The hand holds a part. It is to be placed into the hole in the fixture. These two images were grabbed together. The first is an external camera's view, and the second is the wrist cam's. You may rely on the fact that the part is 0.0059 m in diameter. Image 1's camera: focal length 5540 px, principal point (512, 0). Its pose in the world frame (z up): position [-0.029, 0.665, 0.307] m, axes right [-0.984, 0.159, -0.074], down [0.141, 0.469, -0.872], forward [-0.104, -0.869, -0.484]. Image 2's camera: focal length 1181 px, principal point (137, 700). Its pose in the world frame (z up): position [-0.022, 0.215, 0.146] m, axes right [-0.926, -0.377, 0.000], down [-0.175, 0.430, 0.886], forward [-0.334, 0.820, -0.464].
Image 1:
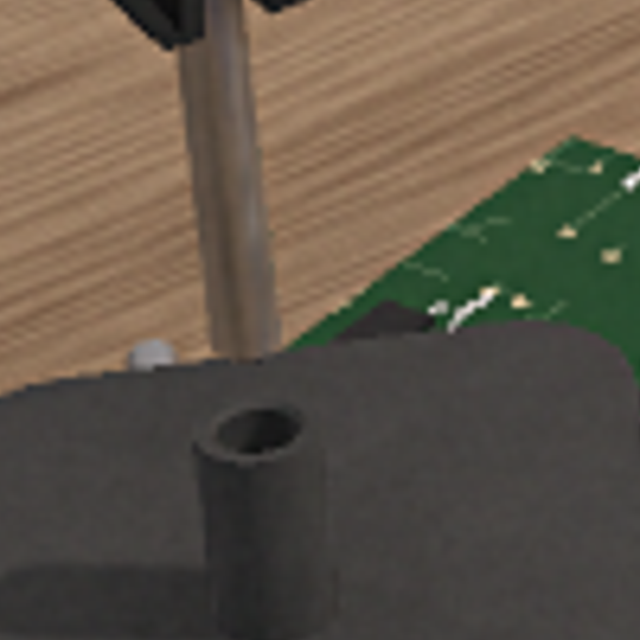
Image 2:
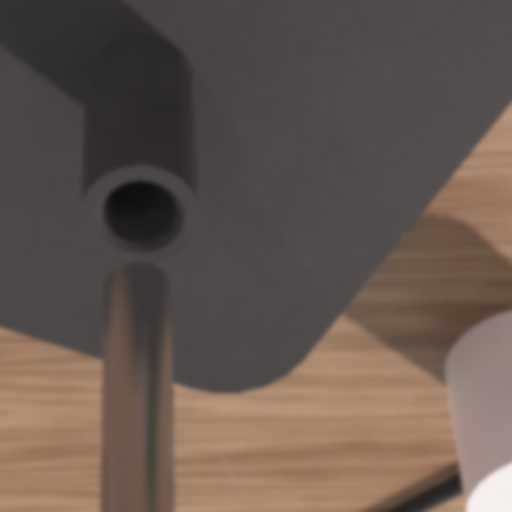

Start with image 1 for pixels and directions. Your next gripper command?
It's lined up and straight, so push it straight in.
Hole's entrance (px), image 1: (256, 426)
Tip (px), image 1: (246, 348)
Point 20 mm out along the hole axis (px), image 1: (232, 218)
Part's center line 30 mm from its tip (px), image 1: (209, 27)
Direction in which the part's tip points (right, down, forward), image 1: [0.07, 0.87, 0.48]
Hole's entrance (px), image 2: (139, 217)
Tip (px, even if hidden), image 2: (137, 282)
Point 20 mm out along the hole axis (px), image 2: (140, 386)
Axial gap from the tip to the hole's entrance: 7.8 mm
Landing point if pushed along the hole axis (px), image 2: (137, 220)
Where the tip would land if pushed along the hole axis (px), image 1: (256, 428)
